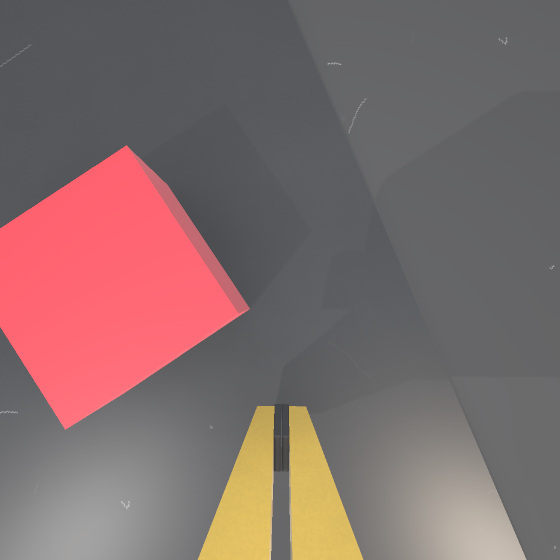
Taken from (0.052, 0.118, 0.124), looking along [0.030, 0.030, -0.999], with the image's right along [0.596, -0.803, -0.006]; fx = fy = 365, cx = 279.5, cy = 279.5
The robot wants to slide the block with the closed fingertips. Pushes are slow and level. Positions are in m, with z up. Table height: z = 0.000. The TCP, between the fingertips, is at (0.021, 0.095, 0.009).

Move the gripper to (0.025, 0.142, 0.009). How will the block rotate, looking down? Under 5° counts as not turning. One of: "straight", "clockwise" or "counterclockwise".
straight

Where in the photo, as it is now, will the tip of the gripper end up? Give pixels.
(169, 317)
